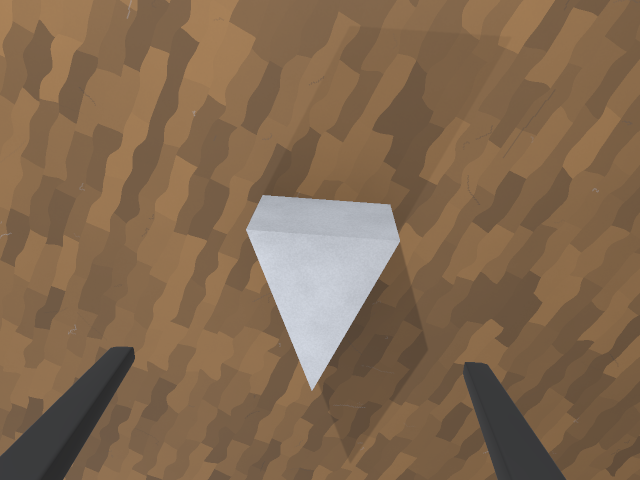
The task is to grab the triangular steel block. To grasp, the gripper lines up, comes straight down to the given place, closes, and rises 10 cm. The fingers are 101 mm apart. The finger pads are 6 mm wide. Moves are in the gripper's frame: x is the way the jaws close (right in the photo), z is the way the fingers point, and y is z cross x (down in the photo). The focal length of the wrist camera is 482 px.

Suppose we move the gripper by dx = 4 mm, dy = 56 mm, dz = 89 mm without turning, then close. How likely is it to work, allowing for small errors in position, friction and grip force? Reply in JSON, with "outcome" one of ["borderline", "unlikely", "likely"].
{"outcome": "unlikely"}
